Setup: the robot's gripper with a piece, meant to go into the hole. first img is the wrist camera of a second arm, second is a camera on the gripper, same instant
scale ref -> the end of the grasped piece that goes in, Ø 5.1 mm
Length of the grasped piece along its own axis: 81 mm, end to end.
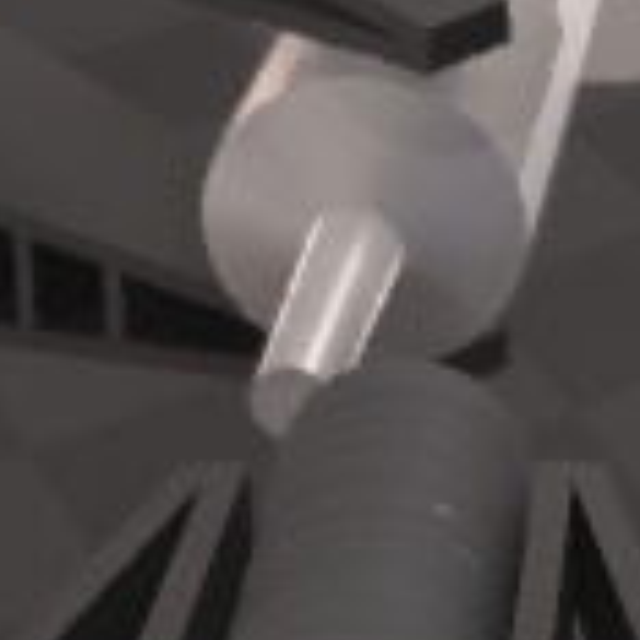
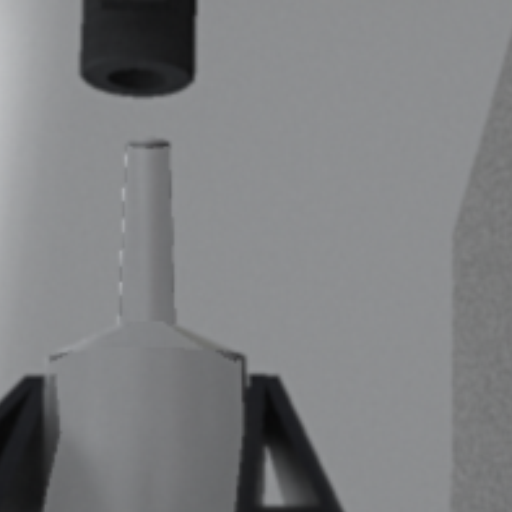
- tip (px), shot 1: [291, 403]
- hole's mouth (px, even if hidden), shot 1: [407, 464]
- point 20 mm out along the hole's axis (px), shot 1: [446, 262]
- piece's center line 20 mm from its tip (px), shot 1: [364, 225]
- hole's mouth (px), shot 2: [137, 79]
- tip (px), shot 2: [148, 142]
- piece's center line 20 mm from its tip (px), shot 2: [146, 359]
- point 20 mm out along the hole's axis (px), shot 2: [130, 278]
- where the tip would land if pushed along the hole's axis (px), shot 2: [150, 55]
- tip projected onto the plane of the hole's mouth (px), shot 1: [265, 499]
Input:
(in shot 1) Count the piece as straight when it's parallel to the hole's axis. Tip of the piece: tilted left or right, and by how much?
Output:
Left by 4°
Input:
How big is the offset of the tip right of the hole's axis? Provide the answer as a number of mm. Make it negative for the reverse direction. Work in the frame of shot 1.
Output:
-5.9
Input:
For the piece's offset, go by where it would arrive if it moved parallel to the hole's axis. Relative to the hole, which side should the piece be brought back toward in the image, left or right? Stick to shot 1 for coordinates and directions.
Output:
Right
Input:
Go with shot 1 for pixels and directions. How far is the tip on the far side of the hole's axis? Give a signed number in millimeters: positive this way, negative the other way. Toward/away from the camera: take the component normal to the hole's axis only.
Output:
3.4
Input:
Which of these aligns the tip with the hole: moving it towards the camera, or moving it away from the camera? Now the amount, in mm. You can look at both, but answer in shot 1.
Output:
3.4 mm towards
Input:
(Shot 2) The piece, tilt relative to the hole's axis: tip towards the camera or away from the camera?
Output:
towards
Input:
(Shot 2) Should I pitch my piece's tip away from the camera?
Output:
Yes.
